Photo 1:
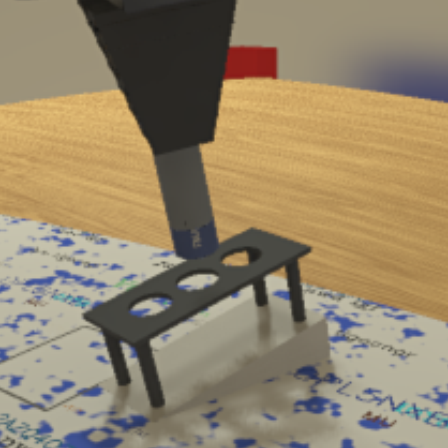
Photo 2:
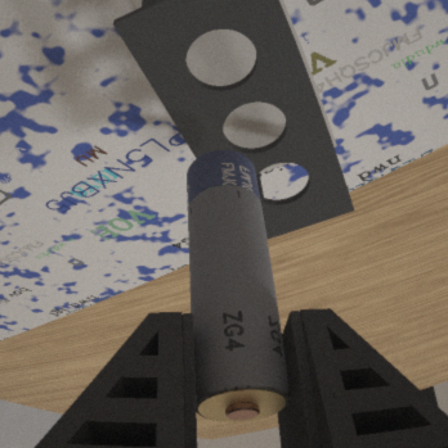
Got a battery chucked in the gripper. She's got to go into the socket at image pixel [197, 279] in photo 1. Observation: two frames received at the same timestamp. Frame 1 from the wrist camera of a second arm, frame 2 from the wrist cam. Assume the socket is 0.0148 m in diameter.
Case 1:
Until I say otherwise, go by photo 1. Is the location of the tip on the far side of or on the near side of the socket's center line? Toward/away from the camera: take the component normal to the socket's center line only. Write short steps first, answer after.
Photo 1: tip at (197,250), socket at (197,279)
Photo 2: tip at (220,175), socket at (255,128)
Let g be the gap along the axis, d the offset away from photo 1's camera, and s the offset to the right in photo 1
s ≈ 2.1 mm
In photo 1 it looks 9.0 mm out along the axis: 0.9 g + 0.44 d = 9.0
In photo 2 it looks -8.9 mm across the axis (right is positive): 0.93 d - 0.37 s = -8.9
Solving: g = 14.3 mm, d = -8.7 mm
=> Near side
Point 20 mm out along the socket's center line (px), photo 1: (185,225)
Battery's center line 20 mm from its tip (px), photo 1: (185,192)
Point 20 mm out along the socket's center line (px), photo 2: (267,190)
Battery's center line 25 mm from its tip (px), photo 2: (230,272)
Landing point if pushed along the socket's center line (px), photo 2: (216,132)
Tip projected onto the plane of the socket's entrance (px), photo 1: (205,289)
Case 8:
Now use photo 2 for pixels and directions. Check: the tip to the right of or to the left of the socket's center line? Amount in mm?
8.9 mm left
